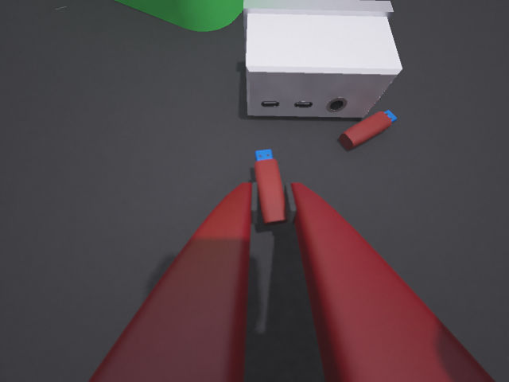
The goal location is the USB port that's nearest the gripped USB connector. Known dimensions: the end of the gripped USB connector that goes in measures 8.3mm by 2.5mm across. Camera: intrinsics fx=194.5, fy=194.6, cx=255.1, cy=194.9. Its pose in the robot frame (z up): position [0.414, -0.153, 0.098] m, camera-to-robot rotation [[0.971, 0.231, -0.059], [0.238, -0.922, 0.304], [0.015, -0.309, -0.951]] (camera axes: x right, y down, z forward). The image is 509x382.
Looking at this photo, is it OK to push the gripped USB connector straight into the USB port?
No. Tilt the gripped USB connector's rear end 8° left and 3° to the far side, pivoting on its tip. Move the gripped USB connector 3.9 mm right and 3.4 mm to the far side. Then slide it straight in.

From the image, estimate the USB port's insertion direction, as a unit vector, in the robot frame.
[-0.23, 0.97, 0.00]

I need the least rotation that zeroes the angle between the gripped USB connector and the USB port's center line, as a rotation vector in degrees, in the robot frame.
[3, 1, -8]

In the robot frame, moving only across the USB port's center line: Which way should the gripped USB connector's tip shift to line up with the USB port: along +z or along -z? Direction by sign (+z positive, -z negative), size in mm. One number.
-3.1

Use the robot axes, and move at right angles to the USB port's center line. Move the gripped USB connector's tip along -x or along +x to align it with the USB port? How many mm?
4.0 mm +x

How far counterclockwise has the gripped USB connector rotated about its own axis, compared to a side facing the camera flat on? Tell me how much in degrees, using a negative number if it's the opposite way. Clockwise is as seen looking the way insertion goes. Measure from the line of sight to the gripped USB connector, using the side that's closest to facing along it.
-7

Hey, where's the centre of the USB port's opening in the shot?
x=270, y=104

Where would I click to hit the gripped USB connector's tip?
x=263, y=151

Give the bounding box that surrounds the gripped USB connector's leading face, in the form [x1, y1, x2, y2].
[254, 149, 271, 153]

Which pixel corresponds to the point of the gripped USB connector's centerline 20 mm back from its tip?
x=269, y=189

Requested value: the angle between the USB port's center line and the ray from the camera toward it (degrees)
47

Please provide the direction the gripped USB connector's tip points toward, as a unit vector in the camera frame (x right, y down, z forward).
[-0.13, -0.92, 0.36]

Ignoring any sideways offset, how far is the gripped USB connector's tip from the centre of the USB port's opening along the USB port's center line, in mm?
31.2 mm

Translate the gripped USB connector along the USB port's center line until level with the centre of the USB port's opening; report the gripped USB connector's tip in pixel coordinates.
x=262, y=99

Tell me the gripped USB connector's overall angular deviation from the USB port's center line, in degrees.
9
